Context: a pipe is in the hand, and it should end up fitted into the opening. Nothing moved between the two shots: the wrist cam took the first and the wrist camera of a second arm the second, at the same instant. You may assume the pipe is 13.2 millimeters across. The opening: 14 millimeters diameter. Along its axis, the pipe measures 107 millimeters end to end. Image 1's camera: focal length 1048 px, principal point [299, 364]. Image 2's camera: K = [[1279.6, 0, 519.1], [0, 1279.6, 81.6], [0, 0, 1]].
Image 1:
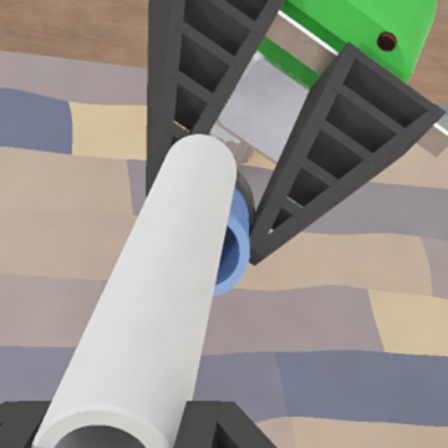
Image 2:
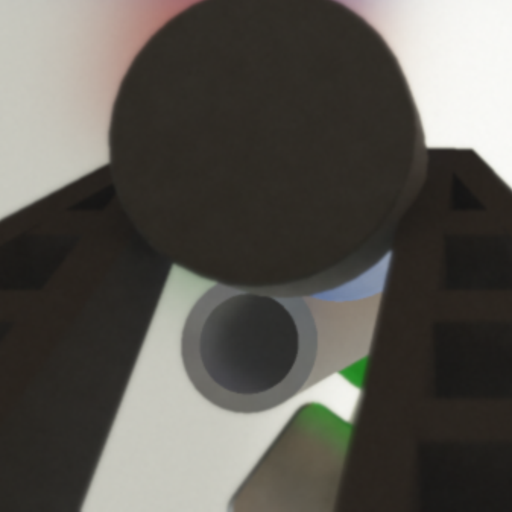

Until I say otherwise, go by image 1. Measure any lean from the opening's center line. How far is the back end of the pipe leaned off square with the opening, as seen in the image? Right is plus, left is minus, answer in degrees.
-3°

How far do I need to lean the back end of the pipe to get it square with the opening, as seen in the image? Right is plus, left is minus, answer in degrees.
3°

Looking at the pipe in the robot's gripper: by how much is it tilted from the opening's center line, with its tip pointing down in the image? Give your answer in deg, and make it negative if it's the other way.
-4

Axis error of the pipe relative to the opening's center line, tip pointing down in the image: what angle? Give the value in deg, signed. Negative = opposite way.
-4

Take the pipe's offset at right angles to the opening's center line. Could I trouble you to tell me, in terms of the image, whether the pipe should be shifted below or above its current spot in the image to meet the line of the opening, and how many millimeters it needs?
Below, 15.4 mm

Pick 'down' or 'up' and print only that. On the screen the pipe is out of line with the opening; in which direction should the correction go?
down
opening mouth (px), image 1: [202, 252]
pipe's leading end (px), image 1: [200, 170]
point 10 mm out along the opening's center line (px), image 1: [201, 266]
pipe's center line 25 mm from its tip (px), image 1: [187, 209]
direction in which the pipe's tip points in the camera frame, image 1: [0.00, -0.42, 0.91]
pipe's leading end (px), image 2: [249, 343]
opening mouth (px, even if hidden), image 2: [342, 209]
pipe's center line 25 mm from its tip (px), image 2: [293, 331]
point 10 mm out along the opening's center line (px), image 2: [355, 222]
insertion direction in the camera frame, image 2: [0.00, -0.23, -0.97]
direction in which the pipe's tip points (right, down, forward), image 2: [0.00, -0.14, -0.99]
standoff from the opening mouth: 0.7 mm
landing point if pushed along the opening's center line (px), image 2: [247, 343]
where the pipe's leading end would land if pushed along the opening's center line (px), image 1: [200, 170]

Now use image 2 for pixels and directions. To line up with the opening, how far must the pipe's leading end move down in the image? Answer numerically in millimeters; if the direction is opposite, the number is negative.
-12.8

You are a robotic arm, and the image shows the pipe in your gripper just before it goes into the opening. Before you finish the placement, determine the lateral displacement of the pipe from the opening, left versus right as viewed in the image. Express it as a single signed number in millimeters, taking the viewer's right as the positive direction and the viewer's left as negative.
-8.6 mm
